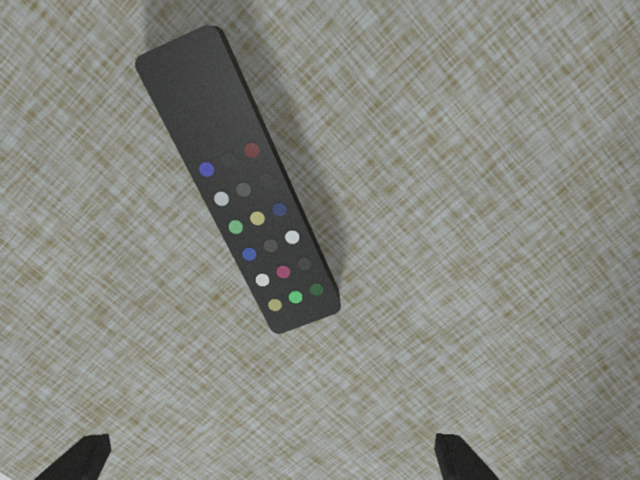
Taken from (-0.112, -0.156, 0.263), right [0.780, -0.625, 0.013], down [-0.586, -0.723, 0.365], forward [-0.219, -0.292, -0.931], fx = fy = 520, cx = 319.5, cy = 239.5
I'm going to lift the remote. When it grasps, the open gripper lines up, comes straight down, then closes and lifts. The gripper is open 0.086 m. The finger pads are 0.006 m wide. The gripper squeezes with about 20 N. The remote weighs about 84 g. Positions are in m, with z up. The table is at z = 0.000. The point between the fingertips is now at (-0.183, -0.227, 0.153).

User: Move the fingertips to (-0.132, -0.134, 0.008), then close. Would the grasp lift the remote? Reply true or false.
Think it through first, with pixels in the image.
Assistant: Open fingertips: (151, 24) and (342, 26)
Their height above the table: 0.008 m
Way in: clear.
The fingers overlap it by 0.008 m from their tips.
They only catch its edge, so the first finger pushes it aside.
Answer: false
